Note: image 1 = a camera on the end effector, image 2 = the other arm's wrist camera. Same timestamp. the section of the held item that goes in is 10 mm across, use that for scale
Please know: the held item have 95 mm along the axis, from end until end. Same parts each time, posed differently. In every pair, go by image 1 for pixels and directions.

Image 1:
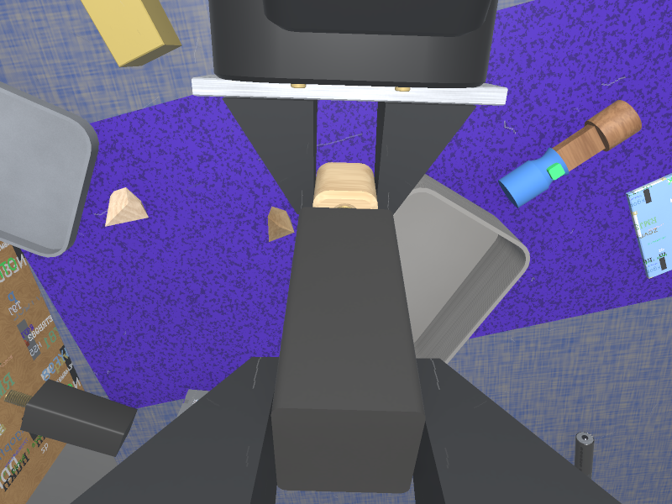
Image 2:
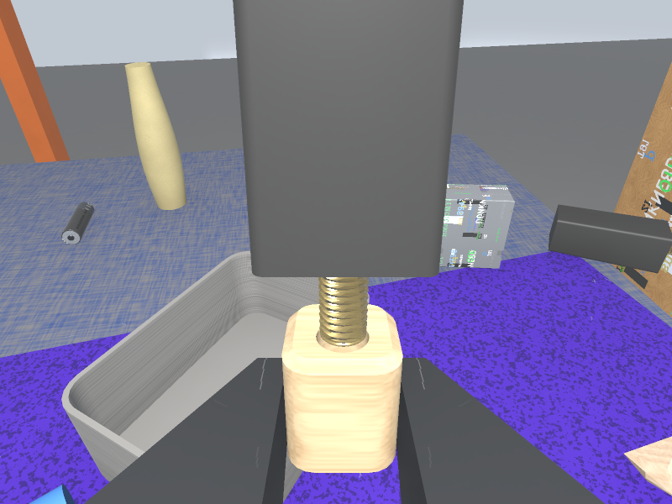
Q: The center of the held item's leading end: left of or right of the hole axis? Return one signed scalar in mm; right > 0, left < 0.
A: 0
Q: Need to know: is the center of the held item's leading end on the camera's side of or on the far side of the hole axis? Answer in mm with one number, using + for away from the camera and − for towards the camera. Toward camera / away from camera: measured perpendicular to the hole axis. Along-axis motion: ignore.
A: 0
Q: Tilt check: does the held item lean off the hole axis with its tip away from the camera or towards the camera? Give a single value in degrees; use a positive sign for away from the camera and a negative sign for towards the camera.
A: 0

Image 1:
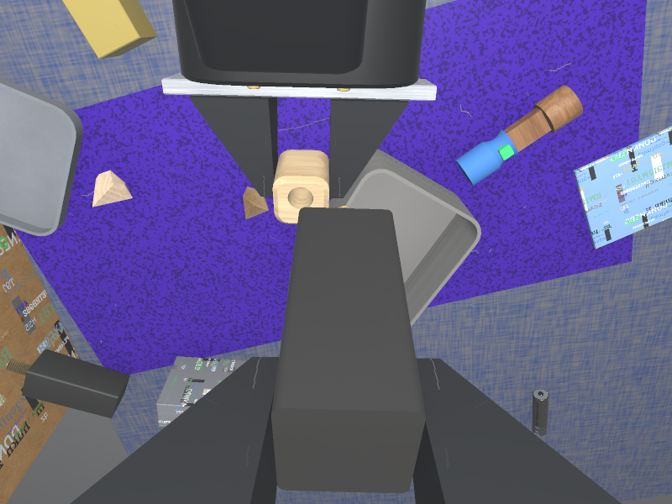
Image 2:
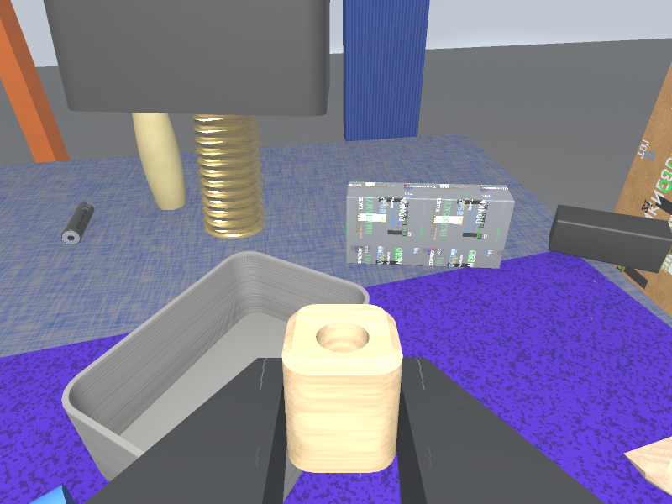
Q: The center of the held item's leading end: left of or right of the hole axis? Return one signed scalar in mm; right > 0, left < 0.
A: 18
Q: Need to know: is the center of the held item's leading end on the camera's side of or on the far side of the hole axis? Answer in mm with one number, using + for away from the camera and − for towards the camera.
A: -9
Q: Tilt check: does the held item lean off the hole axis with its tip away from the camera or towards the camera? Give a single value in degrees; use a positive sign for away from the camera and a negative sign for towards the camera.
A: 3

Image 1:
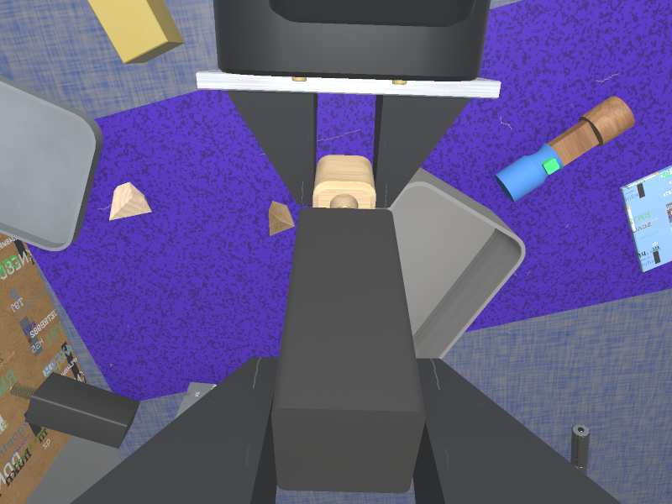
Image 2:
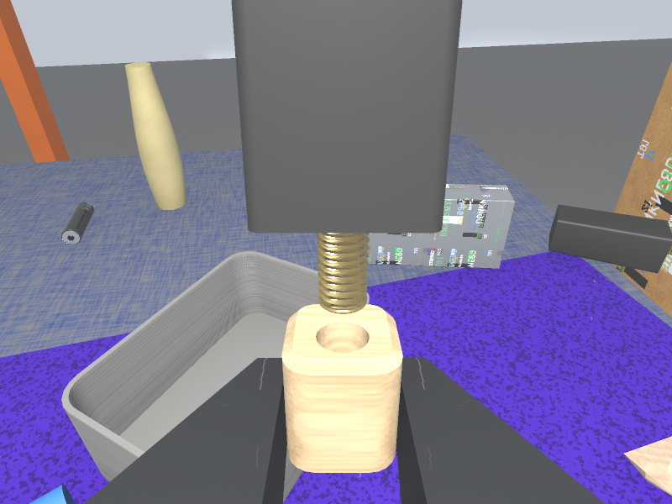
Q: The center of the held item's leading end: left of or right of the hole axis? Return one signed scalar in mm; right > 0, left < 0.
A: 0
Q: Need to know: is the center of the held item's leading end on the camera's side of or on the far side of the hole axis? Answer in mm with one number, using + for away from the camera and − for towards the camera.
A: 0
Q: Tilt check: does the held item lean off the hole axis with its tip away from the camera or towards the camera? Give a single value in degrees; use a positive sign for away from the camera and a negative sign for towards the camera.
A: 0

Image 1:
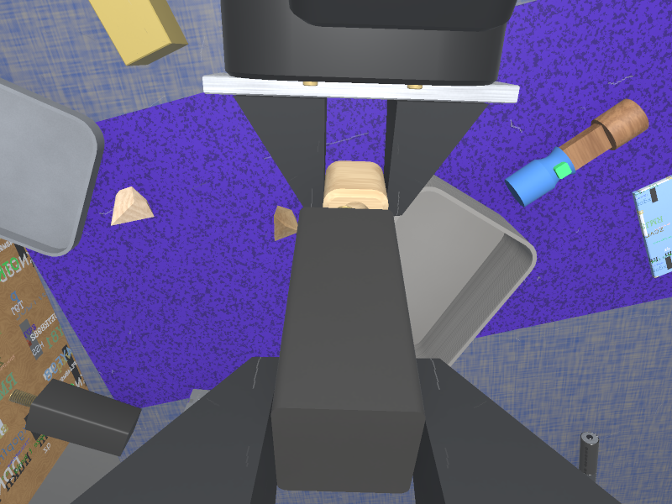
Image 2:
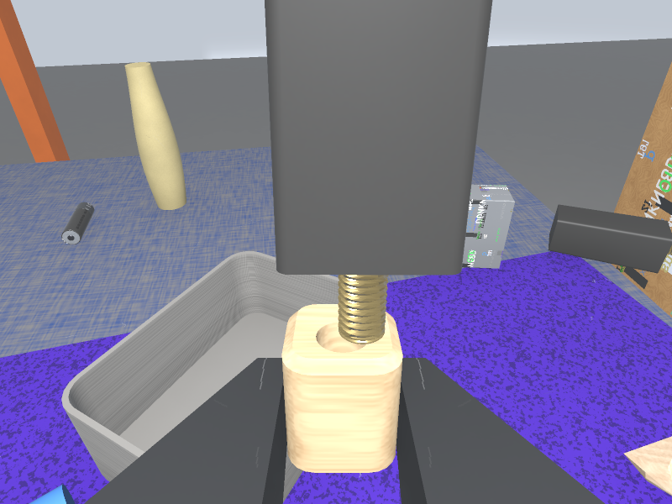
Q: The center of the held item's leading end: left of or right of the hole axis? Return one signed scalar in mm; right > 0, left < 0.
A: -4
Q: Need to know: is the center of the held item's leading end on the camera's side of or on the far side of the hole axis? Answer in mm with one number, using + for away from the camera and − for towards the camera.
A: 0
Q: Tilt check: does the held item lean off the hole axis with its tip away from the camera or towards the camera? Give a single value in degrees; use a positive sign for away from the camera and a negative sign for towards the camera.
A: 0

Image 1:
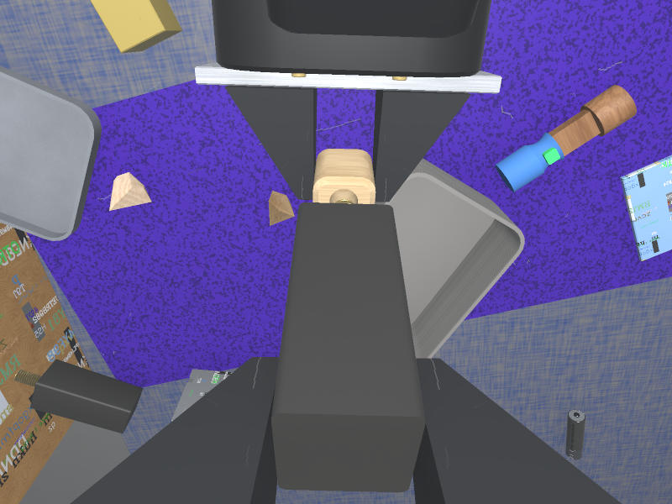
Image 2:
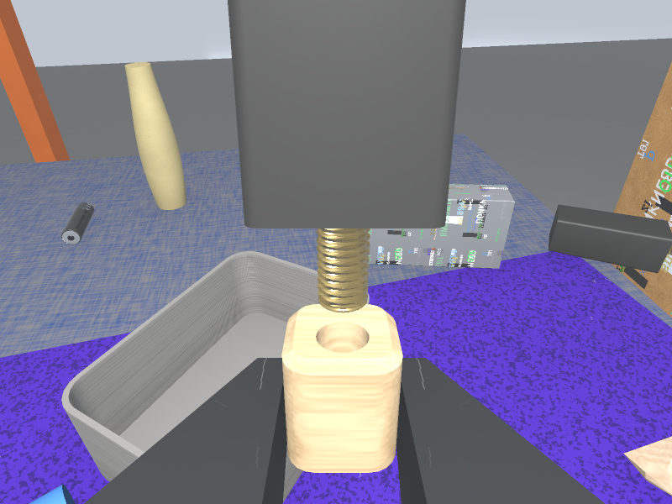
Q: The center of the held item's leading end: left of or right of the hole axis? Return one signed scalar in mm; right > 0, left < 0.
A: 0
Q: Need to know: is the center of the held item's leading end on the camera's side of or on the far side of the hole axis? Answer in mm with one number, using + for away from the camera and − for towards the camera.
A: -2
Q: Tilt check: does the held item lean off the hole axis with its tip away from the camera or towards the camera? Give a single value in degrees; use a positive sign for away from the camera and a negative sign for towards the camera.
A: 0
